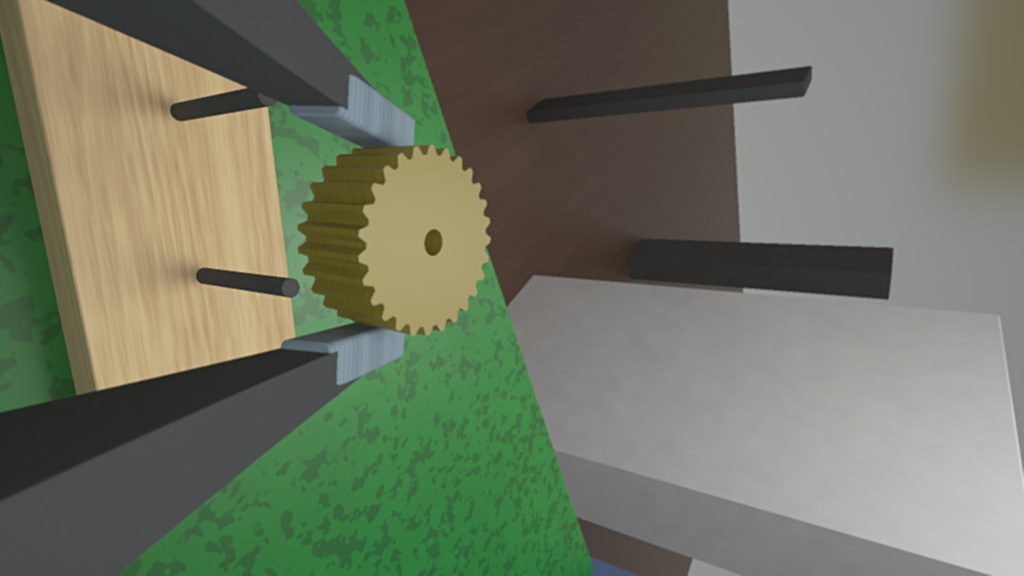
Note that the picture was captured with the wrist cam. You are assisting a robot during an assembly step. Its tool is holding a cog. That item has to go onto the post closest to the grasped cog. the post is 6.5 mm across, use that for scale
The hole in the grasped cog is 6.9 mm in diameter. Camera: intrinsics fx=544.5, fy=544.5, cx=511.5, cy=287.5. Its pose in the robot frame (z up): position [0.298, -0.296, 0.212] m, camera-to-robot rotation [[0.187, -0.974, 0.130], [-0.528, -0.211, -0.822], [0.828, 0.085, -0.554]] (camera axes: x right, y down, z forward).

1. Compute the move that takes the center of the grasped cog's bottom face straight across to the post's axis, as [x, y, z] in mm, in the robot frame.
[-16.6, -8.2, 0.0]
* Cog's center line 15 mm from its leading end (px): (413, 240)
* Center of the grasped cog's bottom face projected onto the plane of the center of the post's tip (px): (281, 232)
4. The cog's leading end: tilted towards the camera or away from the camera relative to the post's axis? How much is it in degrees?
0 deg
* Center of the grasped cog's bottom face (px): (374, 236)
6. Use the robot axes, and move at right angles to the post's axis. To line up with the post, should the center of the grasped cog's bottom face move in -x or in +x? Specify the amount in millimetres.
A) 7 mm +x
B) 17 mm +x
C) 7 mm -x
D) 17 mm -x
D
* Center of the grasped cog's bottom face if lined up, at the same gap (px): (382, 300)
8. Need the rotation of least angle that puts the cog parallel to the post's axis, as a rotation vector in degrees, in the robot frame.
[0, 2, 0]
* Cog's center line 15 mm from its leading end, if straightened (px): (413, 238)
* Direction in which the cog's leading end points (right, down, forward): [-0.82, -0.12, 0.56]
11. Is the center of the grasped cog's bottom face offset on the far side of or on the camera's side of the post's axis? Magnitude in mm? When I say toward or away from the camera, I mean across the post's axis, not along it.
5 mm to the camera's side
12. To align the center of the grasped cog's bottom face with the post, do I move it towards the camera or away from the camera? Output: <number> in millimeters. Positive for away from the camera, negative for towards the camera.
+5
